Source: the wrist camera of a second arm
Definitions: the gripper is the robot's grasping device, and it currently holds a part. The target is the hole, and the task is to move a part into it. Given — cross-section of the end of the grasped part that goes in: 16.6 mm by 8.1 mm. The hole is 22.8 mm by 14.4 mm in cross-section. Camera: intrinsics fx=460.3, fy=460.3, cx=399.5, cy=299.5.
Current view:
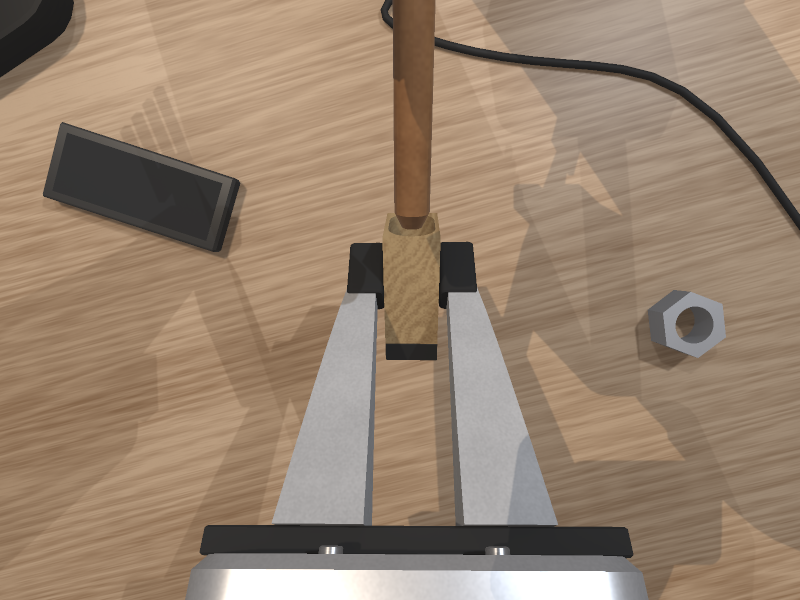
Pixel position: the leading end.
(412, 223)
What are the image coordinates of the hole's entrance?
(411, 224)
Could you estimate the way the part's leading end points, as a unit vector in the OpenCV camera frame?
[0.00, 0.89, 0.46]
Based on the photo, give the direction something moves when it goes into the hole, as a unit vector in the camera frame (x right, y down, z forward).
[0.01, 0.89, 0.45]
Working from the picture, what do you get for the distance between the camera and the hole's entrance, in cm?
14.6 cm
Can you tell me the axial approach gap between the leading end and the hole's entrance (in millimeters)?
10.3
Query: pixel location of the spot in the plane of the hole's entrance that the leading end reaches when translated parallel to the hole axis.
(411, 262)
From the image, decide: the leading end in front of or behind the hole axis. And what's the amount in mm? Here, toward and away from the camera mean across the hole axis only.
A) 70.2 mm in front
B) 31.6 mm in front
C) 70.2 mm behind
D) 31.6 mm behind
B
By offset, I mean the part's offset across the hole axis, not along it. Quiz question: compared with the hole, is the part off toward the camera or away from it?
Toward it
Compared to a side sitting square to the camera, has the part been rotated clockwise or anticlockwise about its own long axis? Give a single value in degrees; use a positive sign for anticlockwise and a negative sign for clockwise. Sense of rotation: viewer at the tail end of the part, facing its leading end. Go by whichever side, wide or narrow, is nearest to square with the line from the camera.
0
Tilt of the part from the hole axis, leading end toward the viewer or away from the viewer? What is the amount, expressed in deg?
0°
